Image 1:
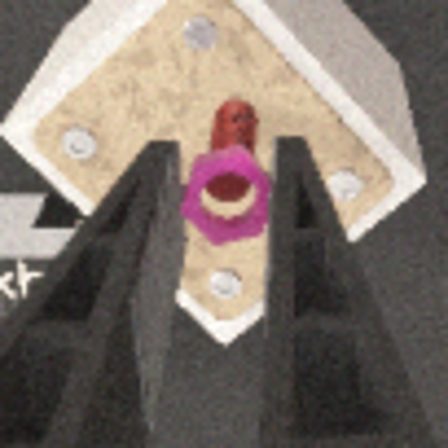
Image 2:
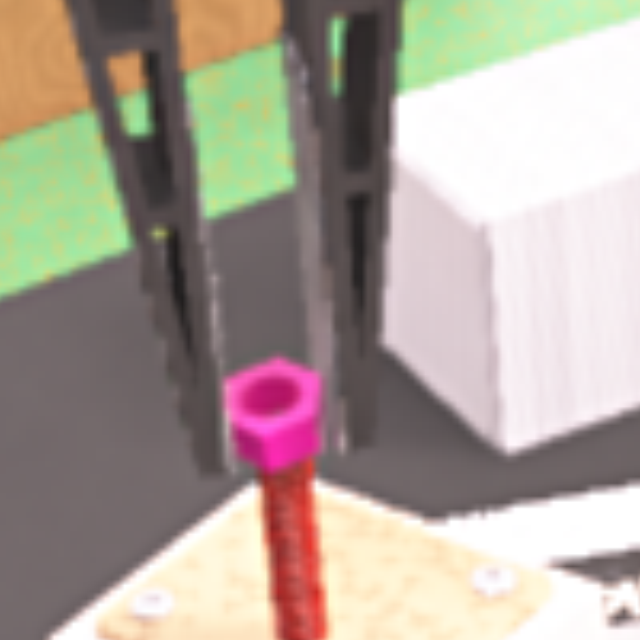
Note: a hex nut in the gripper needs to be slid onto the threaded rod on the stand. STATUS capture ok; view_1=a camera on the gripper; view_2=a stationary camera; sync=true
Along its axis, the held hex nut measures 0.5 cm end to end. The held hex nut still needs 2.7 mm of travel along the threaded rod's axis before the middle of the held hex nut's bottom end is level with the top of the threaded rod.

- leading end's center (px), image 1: (227, 189)
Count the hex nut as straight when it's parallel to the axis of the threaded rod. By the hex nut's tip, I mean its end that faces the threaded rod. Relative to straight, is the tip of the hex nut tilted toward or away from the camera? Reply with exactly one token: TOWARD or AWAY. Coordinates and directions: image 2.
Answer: AWAY
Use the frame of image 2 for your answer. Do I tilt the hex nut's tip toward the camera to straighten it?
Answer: Yes.
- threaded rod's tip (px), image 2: (282, 457)
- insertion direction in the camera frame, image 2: [0.11, 0.76, 0.63]
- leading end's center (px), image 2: (278, 435)
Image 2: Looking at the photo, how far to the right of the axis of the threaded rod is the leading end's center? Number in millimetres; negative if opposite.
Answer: -0.2
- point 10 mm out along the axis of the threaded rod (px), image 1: (222, 214)
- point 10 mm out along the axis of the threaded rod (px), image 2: (273, 372)
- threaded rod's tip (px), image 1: (227, 180)
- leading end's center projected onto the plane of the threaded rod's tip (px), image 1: (229, 180)
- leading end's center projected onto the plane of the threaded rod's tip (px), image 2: (280, 458)
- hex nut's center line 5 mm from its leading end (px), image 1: (229, 200)
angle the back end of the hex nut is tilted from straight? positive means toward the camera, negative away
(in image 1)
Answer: +9°
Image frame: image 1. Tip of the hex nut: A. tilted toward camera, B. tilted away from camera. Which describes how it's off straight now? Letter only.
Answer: B
